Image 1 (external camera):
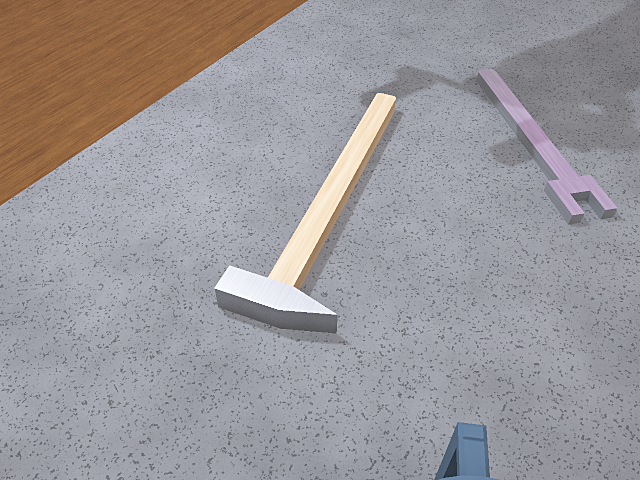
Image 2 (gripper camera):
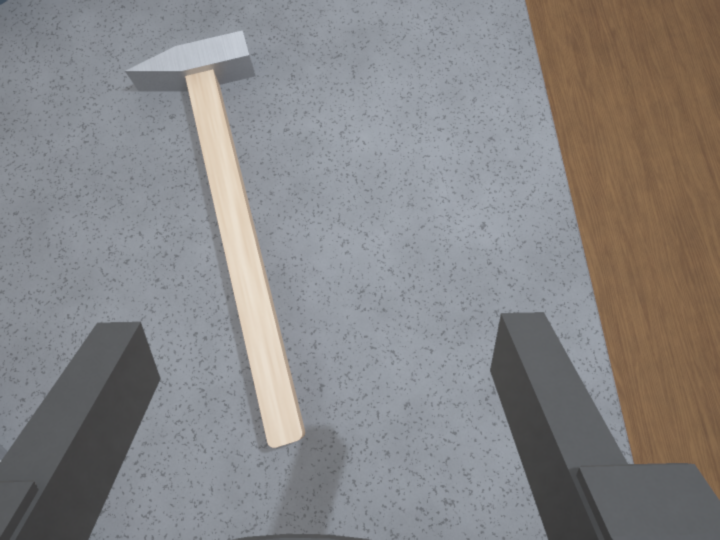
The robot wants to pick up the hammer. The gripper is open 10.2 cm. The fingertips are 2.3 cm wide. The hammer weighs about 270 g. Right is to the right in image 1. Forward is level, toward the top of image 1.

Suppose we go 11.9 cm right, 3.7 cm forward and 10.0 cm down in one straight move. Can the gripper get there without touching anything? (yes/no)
yes
